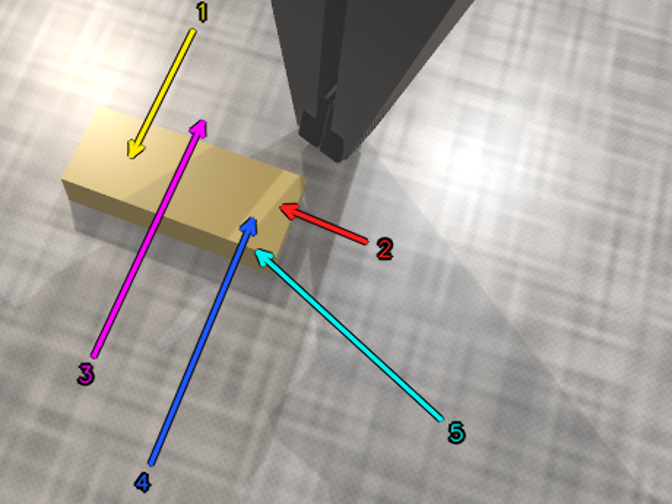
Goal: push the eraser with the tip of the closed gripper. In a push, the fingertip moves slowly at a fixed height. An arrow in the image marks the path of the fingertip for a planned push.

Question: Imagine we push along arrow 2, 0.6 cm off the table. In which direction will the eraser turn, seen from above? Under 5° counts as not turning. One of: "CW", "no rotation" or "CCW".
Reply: no rotation
